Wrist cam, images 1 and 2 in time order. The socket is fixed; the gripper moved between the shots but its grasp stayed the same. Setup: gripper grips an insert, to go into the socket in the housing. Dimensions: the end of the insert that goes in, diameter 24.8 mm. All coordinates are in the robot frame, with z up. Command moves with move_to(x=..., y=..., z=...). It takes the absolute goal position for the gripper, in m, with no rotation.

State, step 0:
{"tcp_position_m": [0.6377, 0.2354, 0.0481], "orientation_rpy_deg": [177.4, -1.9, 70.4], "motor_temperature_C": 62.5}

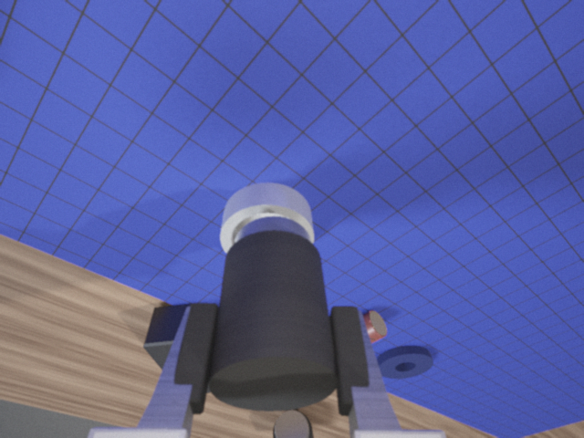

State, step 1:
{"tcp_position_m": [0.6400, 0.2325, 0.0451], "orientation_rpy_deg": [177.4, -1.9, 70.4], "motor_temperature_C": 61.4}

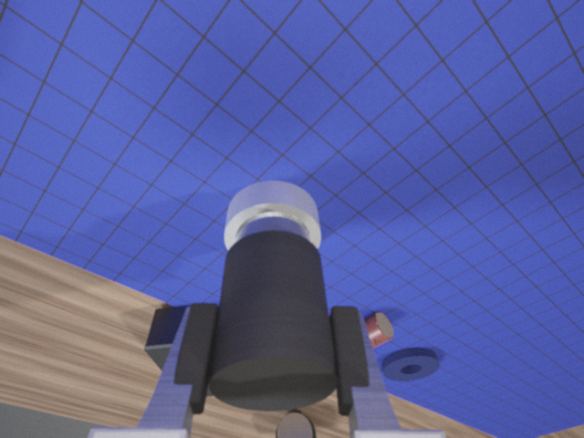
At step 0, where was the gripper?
[0.6377, 0.2354, 0.0481]
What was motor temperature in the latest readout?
61.4 C
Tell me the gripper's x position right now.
0.6400 m
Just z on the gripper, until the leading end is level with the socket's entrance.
move_to(x=0.6400, y=0.2325, z=0.0384)
